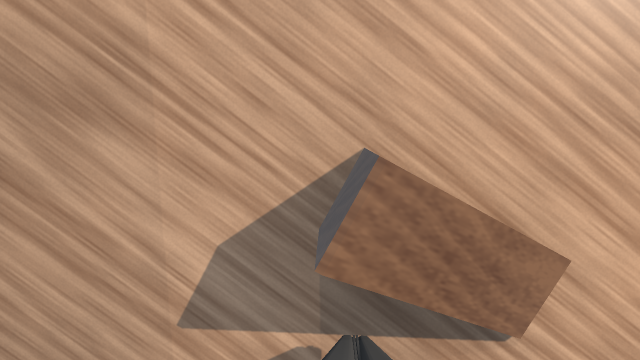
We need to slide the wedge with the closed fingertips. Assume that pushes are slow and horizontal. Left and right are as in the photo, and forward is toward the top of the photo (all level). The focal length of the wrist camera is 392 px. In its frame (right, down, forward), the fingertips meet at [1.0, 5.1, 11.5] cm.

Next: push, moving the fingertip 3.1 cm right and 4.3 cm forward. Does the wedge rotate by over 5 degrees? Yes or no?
Yes

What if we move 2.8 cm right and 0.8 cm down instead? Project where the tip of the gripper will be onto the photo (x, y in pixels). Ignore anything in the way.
[443, 339]

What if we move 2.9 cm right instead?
[451, 353]
